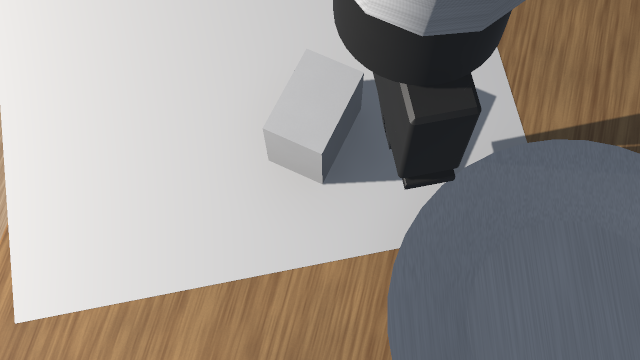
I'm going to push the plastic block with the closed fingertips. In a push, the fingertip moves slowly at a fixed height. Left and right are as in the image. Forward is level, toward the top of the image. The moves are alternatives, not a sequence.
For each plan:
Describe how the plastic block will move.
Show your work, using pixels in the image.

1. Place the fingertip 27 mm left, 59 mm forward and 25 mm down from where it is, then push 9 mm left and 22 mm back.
Center of mass: (314, 117)
Path: (344, 61) to (329, 94)
The line of the push goes through the center of mass.
That leaves almost no lever to turn it.
Answer: It slides along with almost no turn.

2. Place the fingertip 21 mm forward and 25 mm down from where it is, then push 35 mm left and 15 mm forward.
Center of mass: (314, 117)
Path: (390, 119) to (330, 96)
Looking along the push, its line passes 21 mm right of the center of mass.
Pushing on the right turns it counterclockwise.
Answer: It slides, and turns counterclockwise by about 40° (seen from above).
